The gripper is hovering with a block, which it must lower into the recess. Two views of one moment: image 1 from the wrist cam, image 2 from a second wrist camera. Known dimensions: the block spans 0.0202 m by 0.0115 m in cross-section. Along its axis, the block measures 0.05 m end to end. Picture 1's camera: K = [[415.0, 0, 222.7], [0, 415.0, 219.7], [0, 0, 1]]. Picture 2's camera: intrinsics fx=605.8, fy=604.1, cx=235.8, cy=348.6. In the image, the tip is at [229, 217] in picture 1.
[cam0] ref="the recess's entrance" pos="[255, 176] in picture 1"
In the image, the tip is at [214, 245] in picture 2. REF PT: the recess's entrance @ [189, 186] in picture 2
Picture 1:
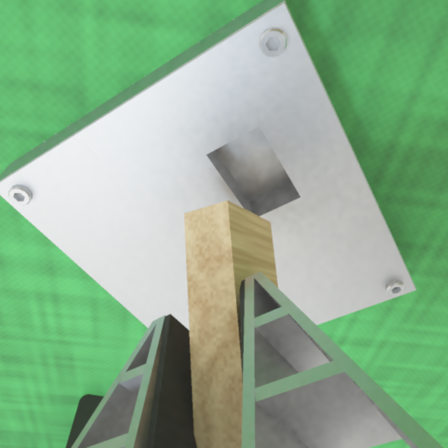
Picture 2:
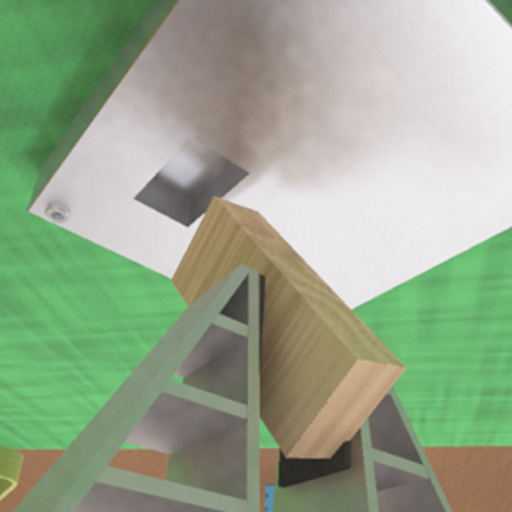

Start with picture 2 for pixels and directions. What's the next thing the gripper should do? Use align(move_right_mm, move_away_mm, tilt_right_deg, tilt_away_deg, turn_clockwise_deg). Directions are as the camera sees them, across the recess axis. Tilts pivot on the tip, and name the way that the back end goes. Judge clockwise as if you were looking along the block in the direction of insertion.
align(-6.8, -3.7, -27, 22, 3)
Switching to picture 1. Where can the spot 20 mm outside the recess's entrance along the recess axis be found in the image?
[260, 225]
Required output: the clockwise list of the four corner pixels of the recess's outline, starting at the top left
[206, 154], [259, 126], [300, 197], [251, 219]
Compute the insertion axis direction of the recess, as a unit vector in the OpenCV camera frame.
[0.00, -0.61, 0.79]
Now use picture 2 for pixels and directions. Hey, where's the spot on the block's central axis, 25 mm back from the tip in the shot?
[269, 316]
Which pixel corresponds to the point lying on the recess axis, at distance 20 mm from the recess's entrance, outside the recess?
[178, 262]
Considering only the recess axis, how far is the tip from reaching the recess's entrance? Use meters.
0.0118 m
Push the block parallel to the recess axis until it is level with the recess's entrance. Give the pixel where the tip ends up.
[219, 202]
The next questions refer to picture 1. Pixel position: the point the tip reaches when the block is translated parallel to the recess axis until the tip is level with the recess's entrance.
[229, 190]
